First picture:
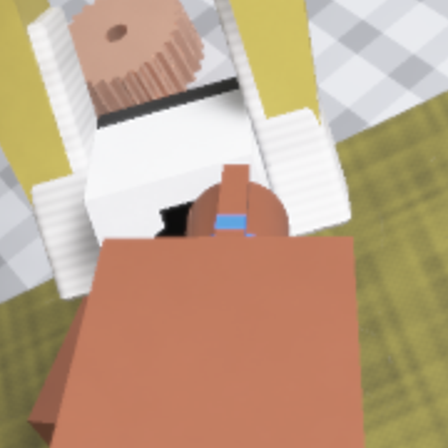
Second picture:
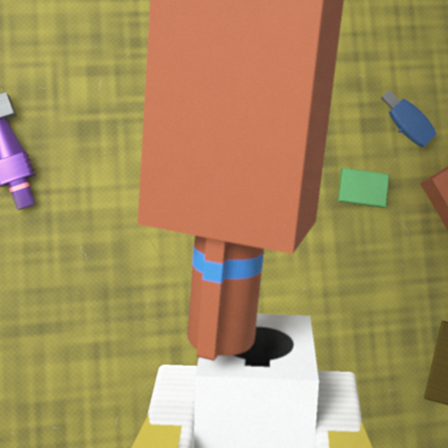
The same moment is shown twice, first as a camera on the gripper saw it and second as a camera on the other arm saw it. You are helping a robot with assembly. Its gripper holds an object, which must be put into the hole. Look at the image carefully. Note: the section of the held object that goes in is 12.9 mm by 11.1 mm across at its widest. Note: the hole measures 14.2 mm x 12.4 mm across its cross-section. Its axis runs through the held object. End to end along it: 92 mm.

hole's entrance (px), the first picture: (198, 267)
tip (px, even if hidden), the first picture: (238, 223)
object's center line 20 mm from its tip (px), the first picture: (230, 314)
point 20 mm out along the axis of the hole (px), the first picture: (197, 357)
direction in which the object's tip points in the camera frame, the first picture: [0.05, -0.34, 0.94]
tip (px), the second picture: (220, 339)
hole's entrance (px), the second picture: (258, 342)
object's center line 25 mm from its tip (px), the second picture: (234, 193)
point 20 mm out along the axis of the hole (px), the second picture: (262, 233)
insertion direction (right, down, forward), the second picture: [-0.04, 0.97, 0.25]
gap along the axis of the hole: 3.2 mm
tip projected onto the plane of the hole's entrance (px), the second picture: (220, 356)
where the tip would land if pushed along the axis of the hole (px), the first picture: (238, 211)
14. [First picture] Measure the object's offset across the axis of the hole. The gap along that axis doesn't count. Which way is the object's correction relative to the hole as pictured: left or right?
Left
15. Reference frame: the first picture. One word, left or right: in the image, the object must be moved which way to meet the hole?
left
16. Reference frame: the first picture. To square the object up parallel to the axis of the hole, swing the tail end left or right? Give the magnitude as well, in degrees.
3° right
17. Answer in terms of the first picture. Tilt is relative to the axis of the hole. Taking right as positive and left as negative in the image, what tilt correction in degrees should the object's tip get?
-3°
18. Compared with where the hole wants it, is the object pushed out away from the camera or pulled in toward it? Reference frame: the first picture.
Pulled in
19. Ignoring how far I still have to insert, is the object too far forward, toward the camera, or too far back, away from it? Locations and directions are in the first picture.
It's too far forward.
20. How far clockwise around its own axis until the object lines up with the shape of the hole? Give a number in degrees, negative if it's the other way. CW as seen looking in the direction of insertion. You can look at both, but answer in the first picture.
-15
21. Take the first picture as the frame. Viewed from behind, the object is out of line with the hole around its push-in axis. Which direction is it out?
Clockwise
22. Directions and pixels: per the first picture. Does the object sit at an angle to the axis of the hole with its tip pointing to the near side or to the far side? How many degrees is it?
1° to the near side
